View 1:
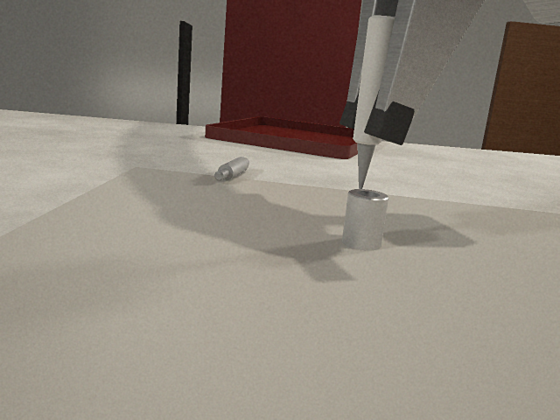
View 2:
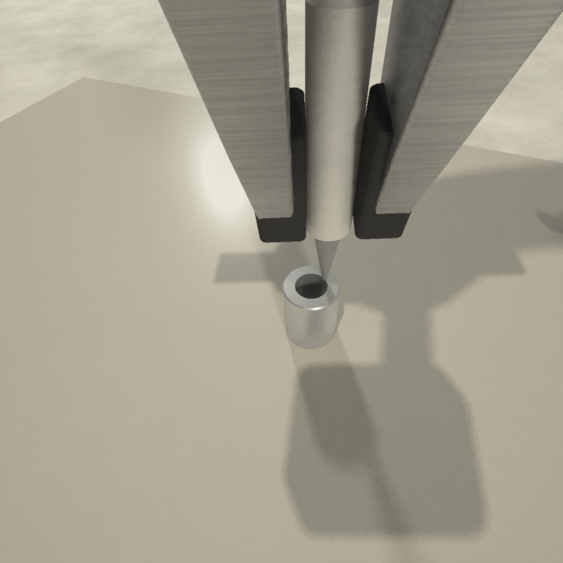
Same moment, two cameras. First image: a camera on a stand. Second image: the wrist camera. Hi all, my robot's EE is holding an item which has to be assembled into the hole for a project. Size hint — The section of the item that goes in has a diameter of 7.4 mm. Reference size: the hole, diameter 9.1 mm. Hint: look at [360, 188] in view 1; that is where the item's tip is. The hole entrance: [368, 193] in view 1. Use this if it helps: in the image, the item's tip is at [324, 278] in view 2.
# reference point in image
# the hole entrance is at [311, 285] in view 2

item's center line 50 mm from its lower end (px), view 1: [378, 60]
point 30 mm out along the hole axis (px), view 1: [379, 118]
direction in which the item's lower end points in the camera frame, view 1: [-0.09, 0.96, 0.27]
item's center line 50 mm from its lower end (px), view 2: [336, 96]
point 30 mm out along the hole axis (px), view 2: [313, 198]
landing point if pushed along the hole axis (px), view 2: [324, 280]
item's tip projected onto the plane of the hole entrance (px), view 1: [360, 191]

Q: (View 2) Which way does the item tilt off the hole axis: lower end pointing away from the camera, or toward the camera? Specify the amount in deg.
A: 0 degrees

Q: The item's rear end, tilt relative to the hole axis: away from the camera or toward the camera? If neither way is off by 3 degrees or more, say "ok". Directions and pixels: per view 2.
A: ok

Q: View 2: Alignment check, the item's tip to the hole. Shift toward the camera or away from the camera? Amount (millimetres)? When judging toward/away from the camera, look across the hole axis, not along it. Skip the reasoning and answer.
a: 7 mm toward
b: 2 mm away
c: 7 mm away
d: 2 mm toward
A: d

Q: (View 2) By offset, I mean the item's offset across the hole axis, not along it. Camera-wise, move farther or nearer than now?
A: Nearer
